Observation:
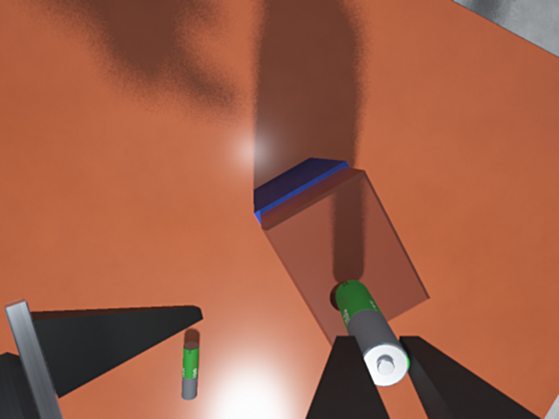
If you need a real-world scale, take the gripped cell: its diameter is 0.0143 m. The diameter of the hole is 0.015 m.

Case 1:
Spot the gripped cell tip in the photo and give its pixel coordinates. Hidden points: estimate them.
[352, 295]

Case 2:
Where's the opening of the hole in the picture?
[345, 296]

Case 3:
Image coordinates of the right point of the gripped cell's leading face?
[368, 295]

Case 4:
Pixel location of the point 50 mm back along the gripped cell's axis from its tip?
[384, 365]

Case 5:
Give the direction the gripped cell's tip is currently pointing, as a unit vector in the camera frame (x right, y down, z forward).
[0.03, -0.17, 0.99]

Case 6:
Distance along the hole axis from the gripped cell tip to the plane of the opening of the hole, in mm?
8 mm

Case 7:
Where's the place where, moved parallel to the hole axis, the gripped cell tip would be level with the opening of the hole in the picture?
[347, 288]

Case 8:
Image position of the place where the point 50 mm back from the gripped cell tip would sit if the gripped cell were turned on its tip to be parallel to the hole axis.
[400, 364]

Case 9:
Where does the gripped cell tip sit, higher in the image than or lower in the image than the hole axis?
Higher

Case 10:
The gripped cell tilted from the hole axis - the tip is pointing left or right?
Right

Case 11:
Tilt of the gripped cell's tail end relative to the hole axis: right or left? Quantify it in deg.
Left, 5°

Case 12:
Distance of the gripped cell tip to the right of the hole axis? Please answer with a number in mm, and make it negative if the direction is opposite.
1
